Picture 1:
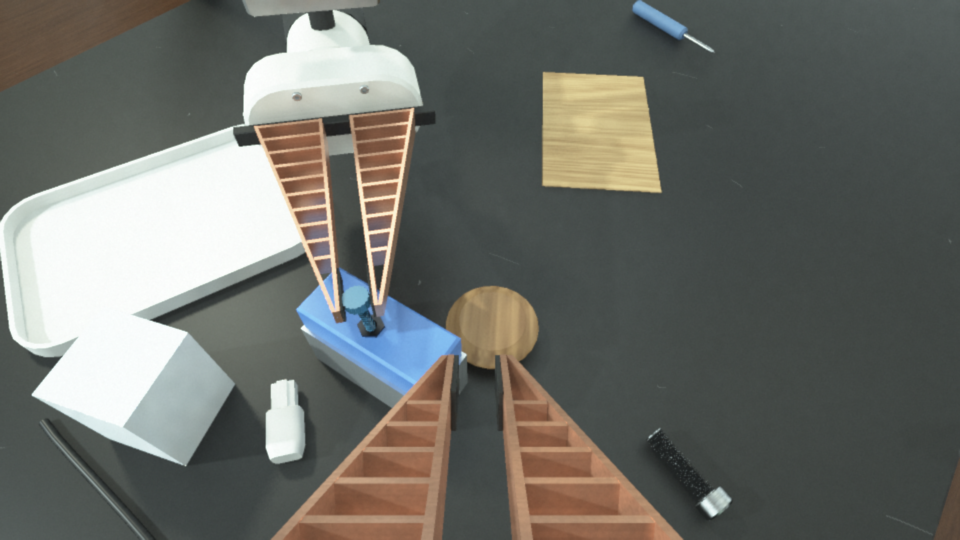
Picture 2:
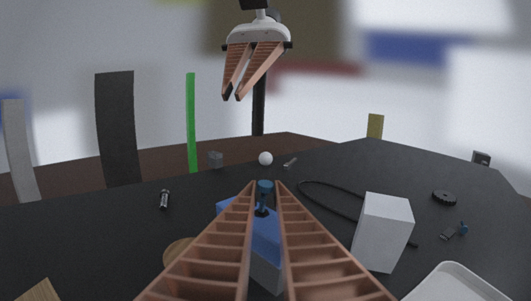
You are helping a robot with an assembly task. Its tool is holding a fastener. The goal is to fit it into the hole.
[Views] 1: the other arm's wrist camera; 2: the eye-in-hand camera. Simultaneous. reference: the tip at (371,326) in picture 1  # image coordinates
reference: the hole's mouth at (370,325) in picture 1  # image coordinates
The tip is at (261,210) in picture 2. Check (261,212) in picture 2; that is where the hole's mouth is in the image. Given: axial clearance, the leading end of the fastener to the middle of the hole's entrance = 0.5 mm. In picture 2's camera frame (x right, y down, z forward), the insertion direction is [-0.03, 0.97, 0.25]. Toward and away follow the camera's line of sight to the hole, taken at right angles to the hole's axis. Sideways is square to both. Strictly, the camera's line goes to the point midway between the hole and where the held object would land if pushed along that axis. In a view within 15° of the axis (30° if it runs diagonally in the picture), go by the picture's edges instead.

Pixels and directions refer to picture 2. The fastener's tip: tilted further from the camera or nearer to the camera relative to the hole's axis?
Further
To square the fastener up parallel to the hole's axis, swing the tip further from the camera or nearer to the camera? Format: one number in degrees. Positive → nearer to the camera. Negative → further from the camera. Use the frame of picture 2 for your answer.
+4
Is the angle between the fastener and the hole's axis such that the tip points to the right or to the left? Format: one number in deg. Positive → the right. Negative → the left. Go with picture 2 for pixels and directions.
-6
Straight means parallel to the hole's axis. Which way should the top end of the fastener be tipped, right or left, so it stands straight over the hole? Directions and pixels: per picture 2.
It should be tipped left.
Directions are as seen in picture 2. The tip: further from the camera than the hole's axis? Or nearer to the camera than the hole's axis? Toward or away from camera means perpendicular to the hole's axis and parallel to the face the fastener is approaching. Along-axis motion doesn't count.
Further
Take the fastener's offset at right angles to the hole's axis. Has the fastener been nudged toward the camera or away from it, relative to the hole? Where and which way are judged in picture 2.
Away from it
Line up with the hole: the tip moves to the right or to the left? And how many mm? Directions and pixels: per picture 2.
0.0 mm
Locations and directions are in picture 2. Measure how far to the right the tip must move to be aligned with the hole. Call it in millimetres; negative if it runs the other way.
0.0
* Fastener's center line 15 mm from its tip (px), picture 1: (361,309)
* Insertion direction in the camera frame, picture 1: [0.00, 0.57, 0.82]
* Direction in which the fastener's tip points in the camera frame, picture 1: [0.12, 0.60, 0.79]
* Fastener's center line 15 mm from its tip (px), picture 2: (264,194)
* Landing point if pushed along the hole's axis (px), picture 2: (261,211)
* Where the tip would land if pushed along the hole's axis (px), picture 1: (371,327)
